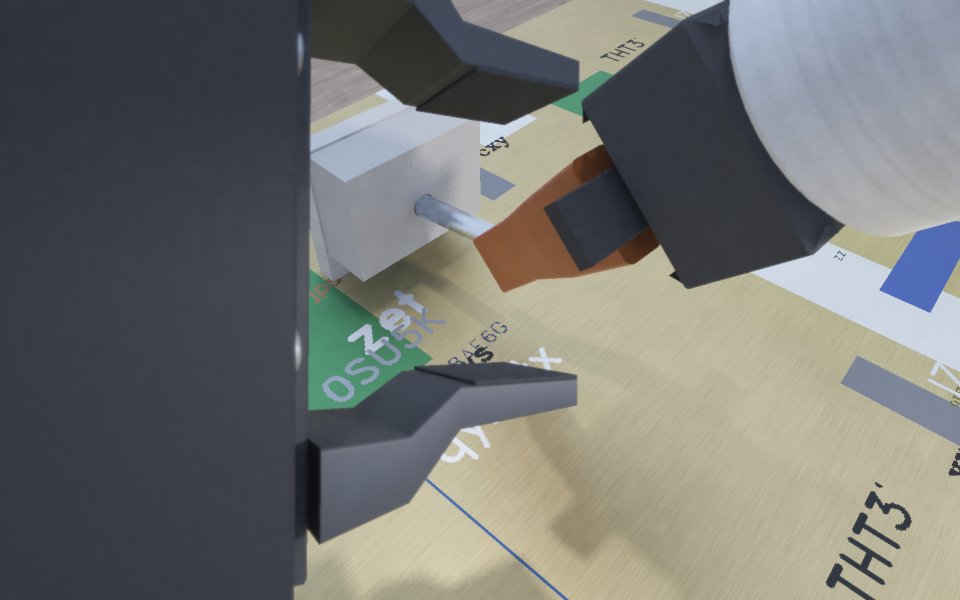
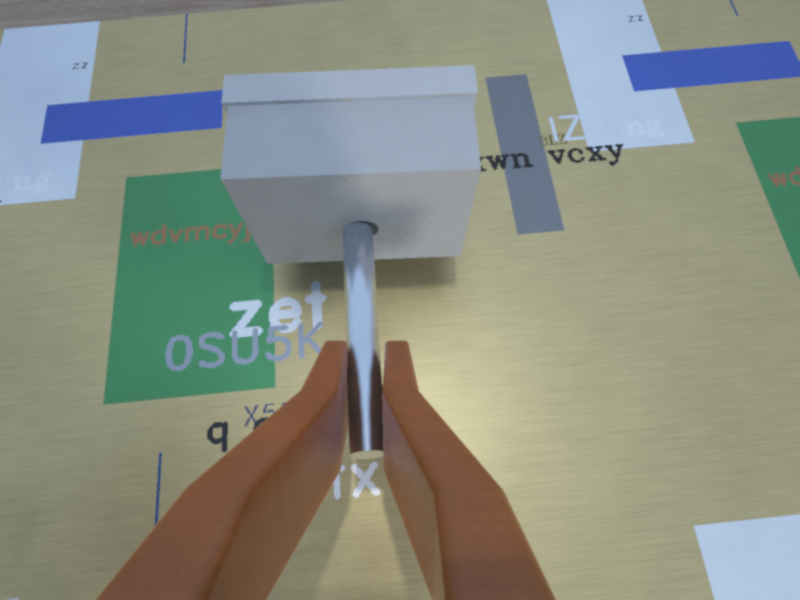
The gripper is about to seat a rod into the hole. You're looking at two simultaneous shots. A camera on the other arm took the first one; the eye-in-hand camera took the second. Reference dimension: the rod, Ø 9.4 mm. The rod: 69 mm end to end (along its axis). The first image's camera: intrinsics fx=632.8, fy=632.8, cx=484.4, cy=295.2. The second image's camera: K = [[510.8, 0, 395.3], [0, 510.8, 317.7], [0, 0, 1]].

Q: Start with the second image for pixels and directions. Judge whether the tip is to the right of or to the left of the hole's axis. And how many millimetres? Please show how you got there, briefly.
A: Tip at (357,232), hole at (362,229)
Gap along the axis ≈ 1.8 mm
Pushed straight in, it lands at (357,227)
Its miss has a component of 4.8 px left
Scale that way ≈ 3.16 px/mm
Offset = 4.8 / 3.16 = 1.5 mm
Answer: 1.5 mm left

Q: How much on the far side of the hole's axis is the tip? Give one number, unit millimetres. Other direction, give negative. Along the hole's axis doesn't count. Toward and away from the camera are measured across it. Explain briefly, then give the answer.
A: The second image: tip at (357,232), hole at (362,229)
The first image: tip at (423,205), hole at (423,205)
Let g be the gap along the axis, d the offset away from the second image's camera, and s the offset to the right in the second image
s ≈ -1.5 mm
In the second image it looks 0.8 mm out along the axis: 0.86 g + 0.5 d = 0.8
In the first image it looks 0.0 mm across the axis (down is positive): 0.69 d - 0.72 s = 0.0
Solving: g = 1.8 mm, d = -1.6 mm
Answer: -1.6

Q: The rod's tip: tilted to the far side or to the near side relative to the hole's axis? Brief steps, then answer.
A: Tip at (357,232)
50 mm back along its center line: (364,382)
If it were straight, that would be at (359,388)
The difference has a component of 4.9 px to the near side
At about 0.82 px/mm, that's 4.9 / 0.82 = 6.0 mm
Its back end leans asin(6.0 / 50) = 7° that way, so its tip points to the far side
Answer: far side

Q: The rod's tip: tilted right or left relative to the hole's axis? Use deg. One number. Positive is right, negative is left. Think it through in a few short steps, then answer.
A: Tip at (357,232)
50 mm back along its center line: (364,382)
If it were straight, that would be at (359,388)
The difference has a component of 5.1 px right
At about 3.65 px/mm, that's 5.1 / 3.65 = 1.4 mm
Its back end leans asin(1.4 / 50) = 2° that way, so its tip points left
Answer: -2
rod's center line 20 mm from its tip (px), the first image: (457,220)
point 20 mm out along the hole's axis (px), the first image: (455,226)
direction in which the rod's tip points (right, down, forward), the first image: [-0.73, -0.39, 0.56]
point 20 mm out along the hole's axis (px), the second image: (363,287)
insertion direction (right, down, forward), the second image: [-0.04, -0.94, 0.35]
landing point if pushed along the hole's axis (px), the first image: (421,203)

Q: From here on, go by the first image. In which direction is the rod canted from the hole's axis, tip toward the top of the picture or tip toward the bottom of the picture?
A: down

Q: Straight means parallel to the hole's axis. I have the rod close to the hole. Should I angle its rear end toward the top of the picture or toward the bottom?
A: Bottom

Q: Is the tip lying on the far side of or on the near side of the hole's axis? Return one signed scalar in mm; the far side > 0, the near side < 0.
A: -2.1

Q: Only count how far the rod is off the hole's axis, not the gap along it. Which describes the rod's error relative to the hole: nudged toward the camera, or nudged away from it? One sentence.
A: It's nudged toward the camera.
